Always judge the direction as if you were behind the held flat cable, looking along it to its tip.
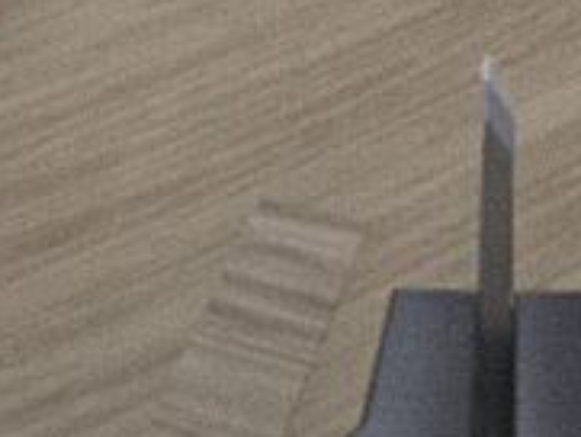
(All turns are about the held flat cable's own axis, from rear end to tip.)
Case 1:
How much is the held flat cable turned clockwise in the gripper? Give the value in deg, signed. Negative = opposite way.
-23
